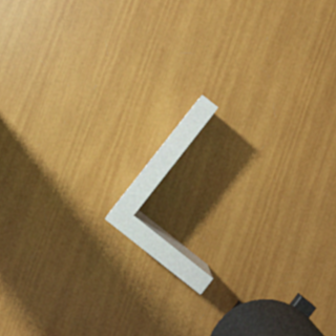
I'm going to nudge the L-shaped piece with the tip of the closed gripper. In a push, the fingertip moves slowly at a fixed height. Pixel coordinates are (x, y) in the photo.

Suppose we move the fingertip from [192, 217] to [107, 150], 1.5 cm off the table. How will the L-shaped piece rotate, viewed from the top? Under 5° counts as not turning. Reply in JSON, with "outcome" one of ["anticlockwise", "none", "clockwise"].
{"outcome": "none"}
